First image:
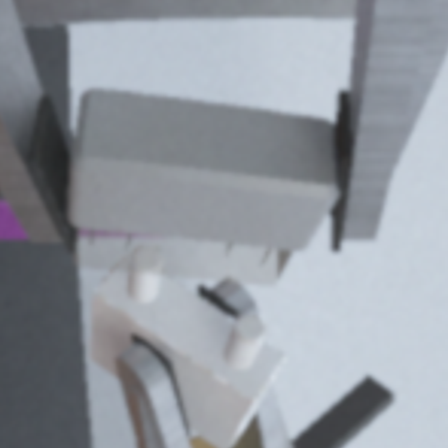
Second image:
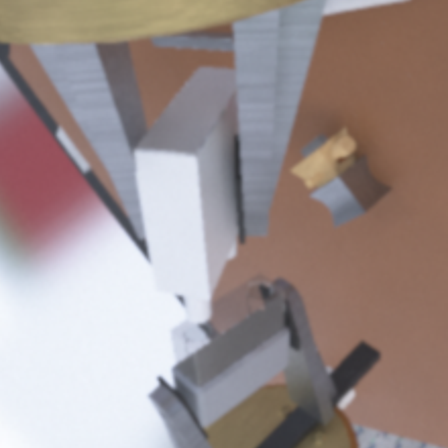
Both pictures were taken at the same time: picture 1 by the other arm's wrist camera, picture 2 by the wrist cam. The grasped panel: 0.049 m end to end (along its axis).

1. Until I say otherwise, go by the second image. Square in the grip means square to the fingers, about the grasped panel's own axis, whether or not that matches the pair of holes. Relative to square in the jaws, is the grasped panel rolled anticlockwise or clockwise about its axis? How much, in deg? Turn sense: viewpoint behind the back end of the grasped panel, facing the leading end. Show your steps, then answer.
Across its leading end, its midline runs from (201, 281) to (223, 284)
Square in the fingers, that would run from (201, 283) to (224, 282)
So it's rolled about 14° clockwise
Answer: clockwise, 14 deg
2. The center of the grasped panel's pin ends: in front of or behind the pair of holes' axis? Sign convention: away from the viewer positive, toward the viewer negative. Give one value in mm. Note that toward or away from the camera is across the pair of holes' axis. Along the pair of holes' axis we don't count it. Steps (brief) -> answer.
The second image: leading end at (212, 283), pair of holes at (229, 309)
The first image: leading end at (198, 292), pair of holes at (178, 248)
Let g be the gap along the axis, d the offset away from the second image's camera, and s the offset to the right in the second image
s ≈ -3.7 mm
In the second image it looks 6.8 mm out along the axis: 0.72 g + 0.69 d + 0.01 s = 6.8
In the first image it looks 6.5 mm out along the axis: 0.48 g - 0.57 d + 0.67 s = 6.5
Solving: g = 13.6 mm, d = -4.3 mm
Answer: -4.3
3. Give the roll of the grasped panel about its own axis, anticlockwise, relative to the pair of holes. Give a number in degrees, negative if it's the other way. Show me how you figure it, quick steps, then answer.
Across its leading end, its midline runs from (201, 281) to (223, 284)
Matched to the pair of holes, that would run from (205, 277) to (220, 288)
So it's rolled about 33° anticlockwise
Answer: +33
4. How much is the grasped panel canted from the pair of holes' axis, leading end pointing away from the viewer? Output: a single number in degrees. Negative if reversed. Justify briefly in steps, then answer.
If it were straight, the grasped panel would be seen about 49° from end-on
It's seen about 47° from end-on
Its back end leans 49 - 47 = 2° toward the viewer, so its leading end points away from the viewer
Answer: +2
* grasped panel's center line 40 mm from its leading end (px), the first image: (175, 373)
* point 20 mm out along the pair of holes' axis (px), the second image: (225, 251)
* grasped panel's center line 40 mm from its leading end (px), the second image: (200, 141)
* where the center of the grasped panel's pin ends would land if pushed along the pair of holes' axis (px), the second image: (215, 322)
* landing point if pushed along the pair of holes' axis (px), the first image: (212, 257)
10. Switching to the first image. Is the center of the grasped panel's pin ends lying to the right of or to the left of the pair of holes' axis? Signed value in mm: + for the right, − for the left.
+5.7
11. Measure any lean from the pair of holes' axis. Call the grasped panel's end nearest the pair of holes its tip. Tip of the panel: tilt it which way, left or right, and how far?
2° to the right
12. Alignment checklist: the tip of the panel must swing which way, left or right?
right
